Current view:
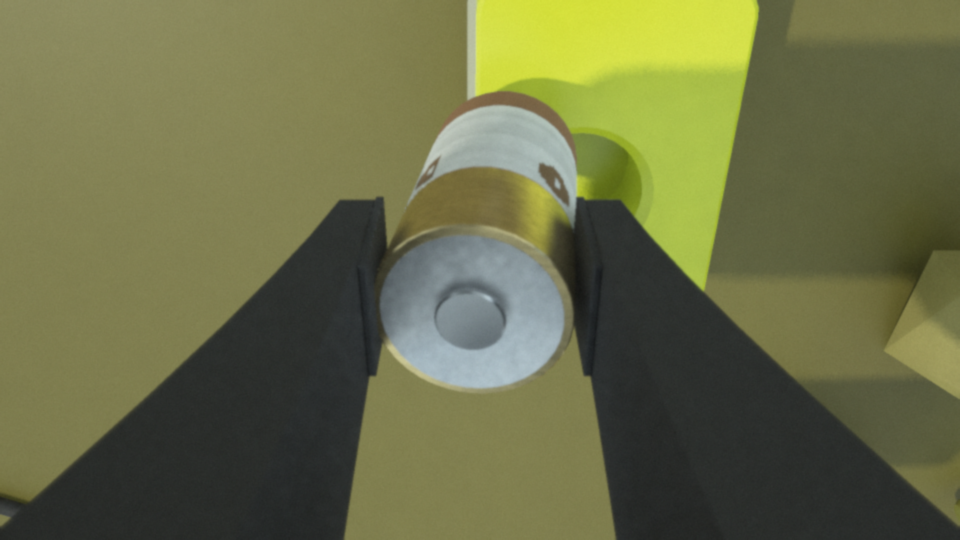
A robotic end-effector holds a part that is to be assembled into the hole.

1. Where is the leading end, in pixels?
(505, 159)
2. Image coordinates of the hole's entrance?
(577, 198)
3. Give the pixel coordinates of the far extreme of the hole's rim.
(586, 254)
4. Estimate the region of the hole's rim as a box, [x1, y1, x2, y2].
[512, 137, 643, 255]
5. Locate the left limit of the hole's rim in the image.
(513, 210)
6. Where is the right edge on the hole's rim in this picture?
(643, 186)
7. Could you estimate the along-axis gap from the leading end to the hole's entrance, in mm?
11.0 mm
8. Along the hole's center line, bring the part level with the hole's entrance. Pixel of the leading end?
(503, 137)
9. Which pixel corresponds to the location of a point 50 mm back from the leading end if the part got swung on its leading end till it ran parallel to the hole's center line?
(516, 316)
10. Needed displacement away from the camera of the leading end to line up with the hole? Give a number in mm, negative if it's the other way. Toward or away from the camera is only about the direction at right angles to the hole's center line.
16.1
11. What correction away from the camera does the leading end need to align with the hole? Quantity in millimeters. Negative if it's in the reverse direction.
16.1
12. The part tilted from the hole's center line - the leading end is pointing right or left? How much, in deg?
right, 7 deg
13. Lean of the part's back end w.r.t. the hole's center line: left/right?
left
